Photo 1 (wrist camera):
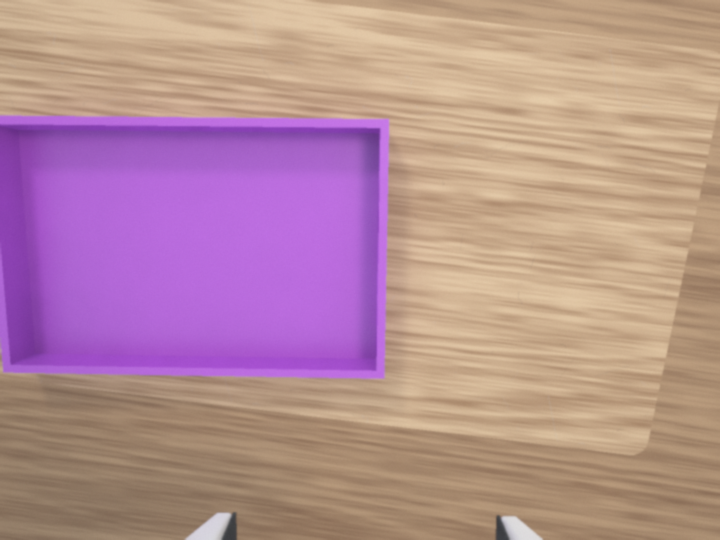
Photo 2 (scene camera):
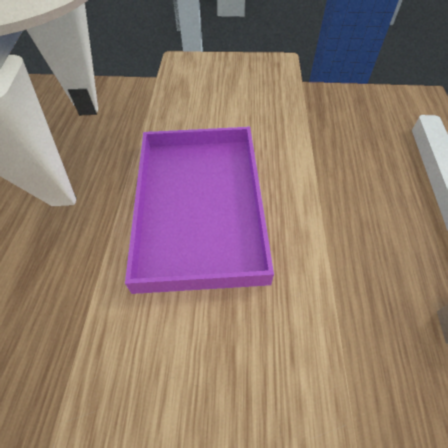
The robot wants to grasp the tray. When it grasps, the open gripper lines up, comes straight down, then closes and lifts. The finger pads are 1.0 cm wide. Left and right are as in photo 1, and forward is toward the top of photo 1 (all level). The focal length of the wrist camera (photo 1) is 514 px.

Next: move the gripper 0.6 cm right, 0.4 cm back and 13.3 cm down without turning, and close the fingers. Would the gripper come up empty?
Yes.

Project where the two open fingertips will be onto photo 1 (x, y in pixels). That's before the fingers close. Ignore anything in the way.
(317, 365) and (439, 366)

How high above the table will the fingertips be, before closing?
2.8 cm

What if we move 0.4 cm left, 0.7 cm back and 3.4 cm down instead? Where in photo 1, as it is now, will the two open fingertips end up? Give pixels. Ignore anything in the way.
(253, 481) and (452, 483)

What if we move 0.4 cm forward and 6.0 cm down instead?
(280, 410) and (452, 411)

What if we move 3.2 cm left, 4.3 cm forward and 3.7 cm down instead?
(156, 315) and (360, 317)

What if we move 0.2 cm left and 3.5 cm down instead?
(260, 457) and (460, 459)
